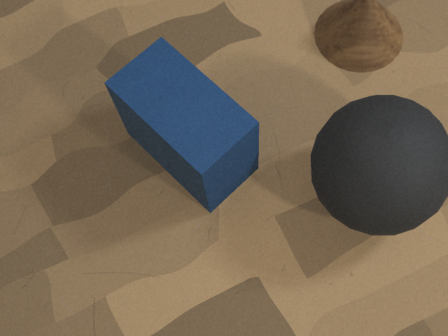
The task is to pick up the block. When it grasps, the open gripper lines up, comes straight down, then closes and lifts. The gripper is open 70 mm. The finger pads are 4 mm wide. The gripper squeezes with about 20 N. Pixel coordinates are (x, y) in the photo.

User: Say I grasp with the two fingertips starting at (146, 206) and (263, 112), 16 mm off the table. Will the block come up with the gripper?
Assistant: Yes.
